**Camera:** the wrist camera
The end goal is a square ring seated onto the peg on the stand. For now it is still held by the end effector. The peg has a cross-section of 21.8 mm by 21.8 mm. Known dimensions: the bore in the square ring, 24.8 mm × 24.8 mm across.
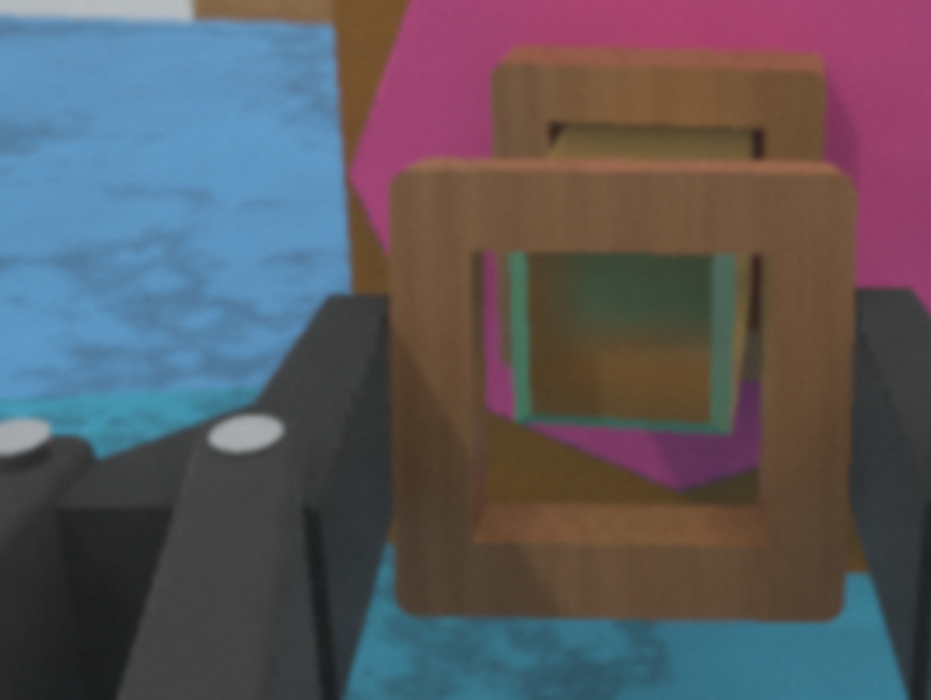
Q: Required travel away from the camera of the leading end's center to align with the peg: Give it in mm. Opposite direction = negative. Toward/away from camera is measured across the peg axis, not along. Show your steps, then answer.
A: Leading end at (623, 371), peg at (619, 335)
Gap along the axis ≈ 9.7 mm
Pushed straight on, it lands at (636, 329)
Its miss has a component of 10.8 px nearer to the camera
Scale that way ≈ 9.54 px/mm
Offset = 10.8 / 9.54 = 1.1 mm
Answer: 1.1
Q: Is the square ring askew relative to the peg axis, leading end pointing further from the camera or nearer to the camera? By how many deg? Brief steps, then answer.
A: Leading end at (623, 371)
10 mm back along its center line: (620, 400)
If it were straight, that would be at (608, 421)
The difference has a component of 23.0 px nearer to the camera
At about 10.8 px/mm, that's 23.0 / 10.8 = 2.1 mm
Its tail end leans asin(2.1 / 10) = 12° that way, so its leading end points further from the camera
Answer: further, 12°
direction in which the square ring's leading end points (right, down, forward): [0.02, -0.14, 0.99]
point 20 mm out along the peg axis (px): (587, 429)
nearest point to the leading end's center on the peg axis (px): (604, 377)
